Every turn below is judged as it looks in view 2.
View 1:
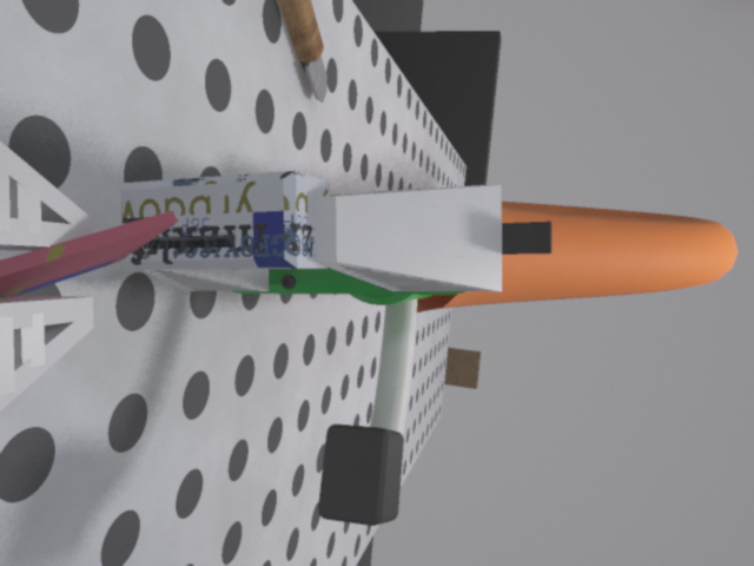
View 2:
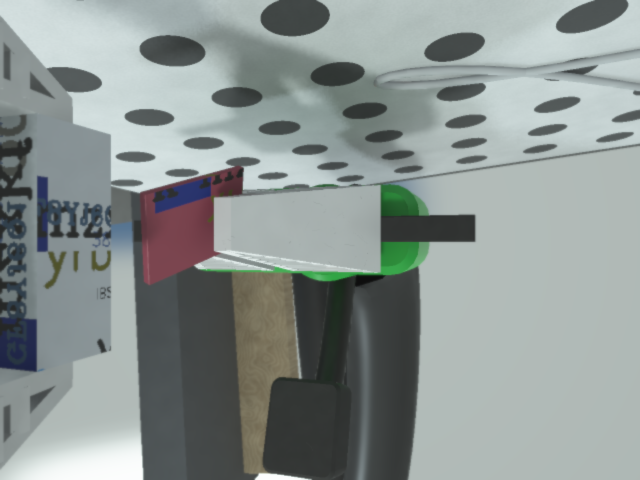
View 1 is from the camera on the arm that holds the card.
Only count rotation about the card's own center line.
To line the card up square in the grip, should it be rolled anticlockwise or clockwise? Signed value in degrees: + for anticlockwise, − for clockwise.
16
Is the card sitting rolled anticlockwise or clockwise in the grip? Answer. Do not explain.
Clockwise
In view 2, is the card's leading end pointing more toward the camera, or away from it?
Toward
